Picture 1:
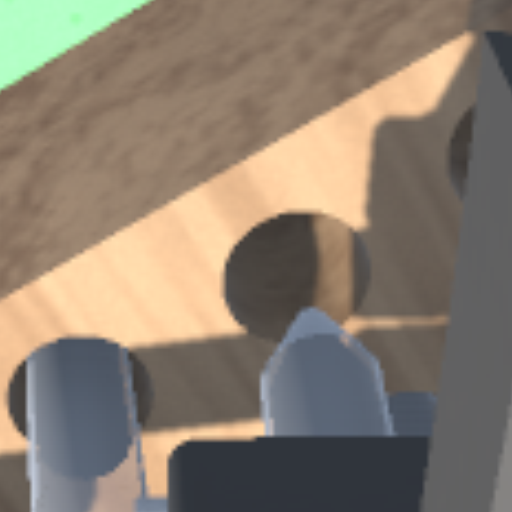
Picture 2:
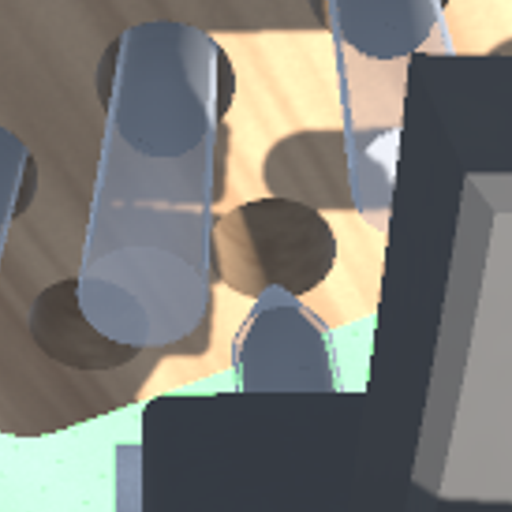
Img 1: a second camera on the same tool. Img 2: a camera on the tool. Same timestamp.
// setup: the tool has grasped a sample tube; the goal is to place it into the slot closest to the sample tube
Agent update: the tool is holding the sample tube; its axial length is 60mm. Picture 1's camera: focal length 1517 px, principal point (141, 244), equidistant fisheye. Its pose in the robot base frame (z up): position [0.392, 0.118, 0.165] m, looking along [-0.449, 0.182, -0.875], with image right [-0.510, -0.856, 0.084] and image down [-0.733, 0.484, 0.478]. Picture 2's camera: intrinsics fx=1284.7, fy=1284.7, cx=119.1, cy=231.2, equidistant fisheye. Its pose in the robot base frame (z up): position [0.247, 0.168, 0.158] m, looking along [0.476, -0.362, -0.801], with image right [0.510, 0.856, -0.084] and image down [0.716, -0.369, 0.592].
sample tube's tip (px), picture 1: (311, 320)
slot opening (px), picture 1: (297, 278)
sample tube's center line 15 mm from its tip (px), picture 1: (328, 431)
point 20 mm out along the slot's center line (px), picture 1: (340, 404)
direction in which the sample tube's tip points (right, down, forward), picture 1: [0.00, -0.54, 0.84]
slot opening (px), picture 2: (272, 250)
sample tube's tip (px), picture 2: (273, 294)
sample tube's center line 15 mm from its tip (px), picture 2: (289, 388)
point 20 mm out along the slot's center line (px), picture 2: (274, 378)
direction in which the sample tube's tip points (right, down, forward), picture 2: [0.00, -0.54, 0.84]
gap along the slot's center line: 0.007 m
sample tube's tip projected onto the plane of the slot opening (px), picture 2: (272, 251)
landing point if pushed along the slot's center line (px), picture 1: (296, 277)
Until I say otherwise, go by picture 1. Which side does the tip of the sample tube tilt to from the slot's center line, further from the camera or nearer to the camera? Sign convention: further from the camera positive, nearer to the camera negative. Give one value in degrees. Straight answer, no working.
-2.1
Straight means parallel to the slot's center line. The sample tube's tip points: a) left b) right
b
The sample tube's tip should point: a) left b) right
a
